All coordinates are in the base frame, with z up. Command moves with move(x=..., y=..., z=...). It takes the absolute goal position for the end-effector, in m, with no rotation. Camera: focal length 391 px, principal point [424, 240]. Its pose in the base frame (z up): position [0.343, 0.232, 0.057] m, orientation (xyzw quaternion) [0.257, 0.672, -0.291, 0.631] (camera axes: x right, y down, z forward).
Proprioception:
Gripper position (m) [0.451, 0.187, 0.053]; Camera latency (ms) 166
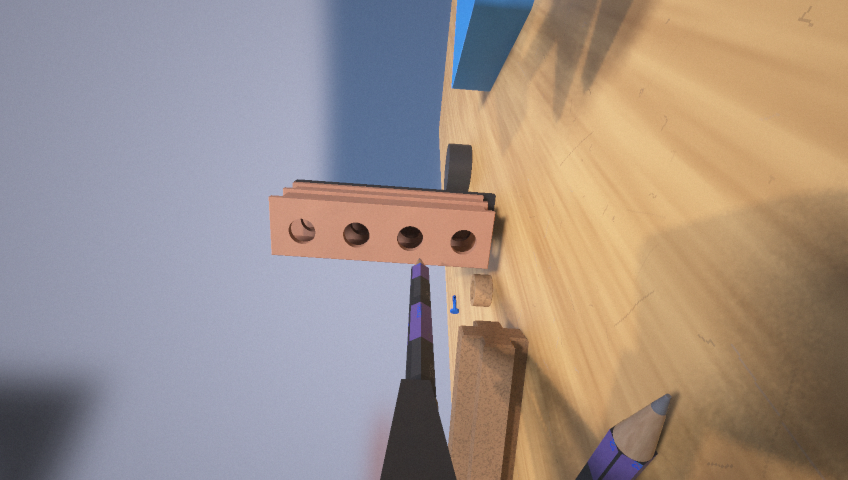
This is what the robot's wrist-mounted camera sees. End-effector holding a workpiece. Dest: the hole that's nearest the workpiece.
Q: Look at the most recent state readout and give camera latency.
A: 166 ms
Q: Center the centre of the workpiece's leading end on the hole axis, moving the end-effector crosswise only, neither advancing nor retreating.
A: move(x=0.447, y=0.185, z=0.059)
